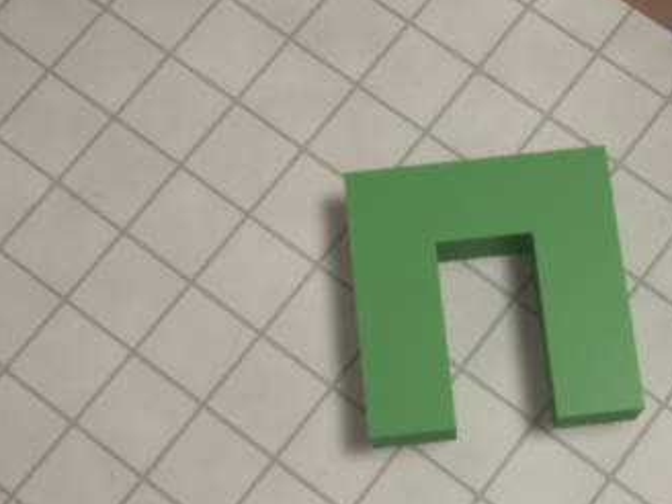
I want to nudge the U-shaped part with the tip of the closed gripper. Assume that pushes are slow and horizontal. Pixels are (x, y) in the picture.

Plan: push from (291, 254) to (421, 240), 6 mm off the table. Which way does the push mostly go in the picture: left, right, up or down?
right

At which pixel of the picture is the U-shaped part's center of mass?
(488, 283)

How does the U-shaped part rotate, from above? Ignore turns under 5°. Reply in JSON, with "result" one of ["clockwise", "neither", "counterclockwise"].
{"result": "clockwise"}
